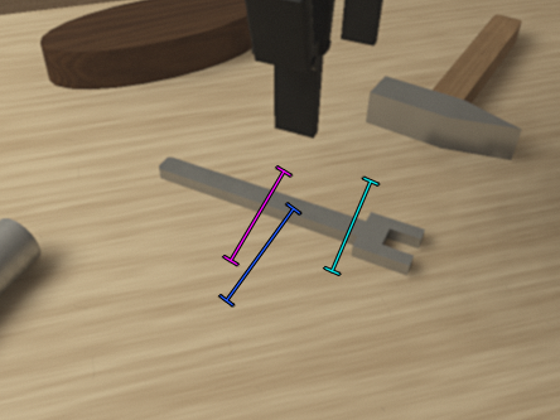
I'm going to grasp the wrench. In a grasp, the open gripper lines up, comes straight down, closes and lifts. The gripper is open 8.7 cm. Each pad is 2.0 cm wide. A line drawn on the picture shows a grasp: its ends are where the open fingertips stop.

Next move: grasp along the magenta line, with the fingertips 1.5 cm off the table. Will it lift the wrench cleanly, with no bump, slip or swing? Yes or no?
No
